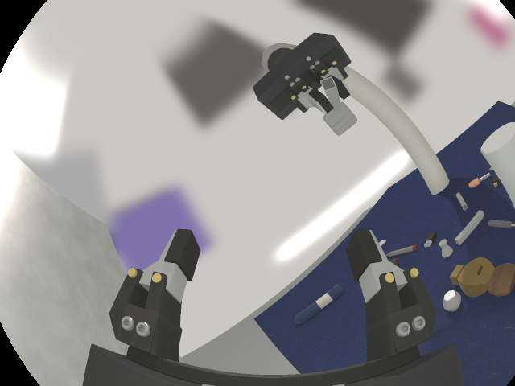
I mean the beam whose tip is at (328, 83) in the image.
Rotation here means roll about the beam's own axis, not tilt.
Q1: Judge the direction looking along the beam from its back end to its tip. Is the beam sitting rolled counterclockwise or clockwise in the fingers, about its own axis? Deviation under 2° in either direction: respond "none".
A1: Counterclockwise
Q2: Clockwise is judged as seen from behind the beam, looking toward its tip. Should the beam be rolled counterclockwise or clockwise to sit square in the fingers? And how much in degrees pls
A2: Clockwise, 19.0°
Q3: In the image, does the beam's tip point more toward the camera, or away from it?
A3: Toward
